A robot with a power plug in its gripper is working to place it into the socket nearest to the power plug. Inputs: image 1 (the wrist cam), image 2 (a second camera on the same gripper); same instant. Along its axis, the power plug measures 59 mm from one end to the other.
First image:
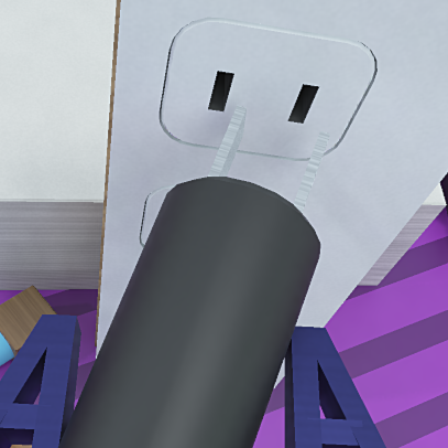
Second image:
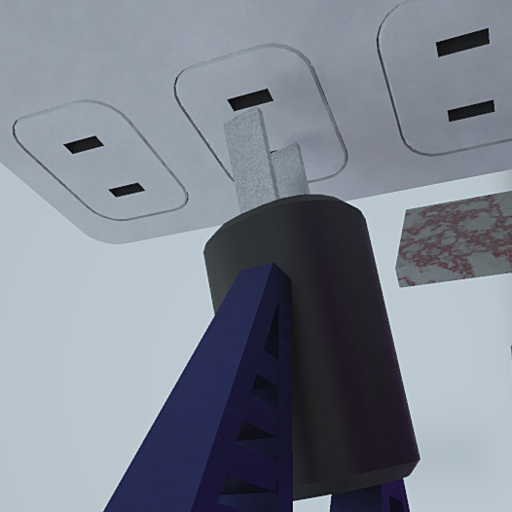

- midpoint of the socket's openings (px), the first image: (262, 98)
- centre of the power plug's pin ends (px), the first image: (281, 131)
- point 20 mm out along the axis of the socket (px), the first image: (262, 208)
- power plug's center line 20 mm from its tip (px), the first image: (236, 245)
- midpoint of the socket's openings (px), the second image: (266, 129)
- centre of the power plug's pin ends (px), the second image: (263, 133)
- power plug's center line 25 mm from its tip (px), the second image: (292, 276)
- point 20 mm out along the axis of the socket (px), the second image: (256, 224)
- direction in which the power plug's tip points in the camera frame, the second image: [-0.20, -0.97, 0.15]
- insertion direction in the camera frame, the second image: [0.05, -0.93, 0.37]
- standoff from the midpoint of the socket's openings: 4.6 mm
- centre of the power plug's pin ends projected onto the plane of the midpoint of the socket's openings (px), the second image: (265, 112)
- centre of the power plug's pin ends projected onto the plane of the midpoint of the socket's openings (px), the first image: (280, 108)

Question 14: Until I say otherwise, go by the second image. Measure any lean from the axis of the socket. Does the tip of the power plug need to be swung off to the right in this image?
Yes.

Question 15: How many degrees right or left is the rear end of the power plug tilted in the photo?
16° right.

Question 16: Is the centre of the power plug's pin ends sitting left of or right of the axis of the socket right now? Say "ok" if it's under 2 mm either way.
ok

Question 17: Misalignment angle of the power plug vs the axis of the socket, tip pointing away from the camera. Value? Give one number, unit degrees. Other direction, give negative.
-11

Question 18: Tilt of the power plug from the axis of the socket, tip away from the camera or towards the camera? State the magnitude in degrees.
11° towards

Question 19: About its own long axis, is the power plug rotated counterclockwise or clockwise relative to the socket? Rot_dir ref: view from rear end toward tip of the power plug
counterclockwise

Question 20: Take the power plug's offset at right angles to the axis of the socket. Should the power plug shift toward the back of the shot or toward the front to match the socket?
Toward the back

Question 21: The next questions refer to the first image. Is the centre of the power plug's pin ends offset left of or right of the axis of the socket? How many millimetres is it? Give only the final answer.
2.7 mm right

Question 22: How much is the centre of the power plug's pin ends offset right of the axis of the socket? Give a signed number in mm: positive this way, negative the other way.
2.7
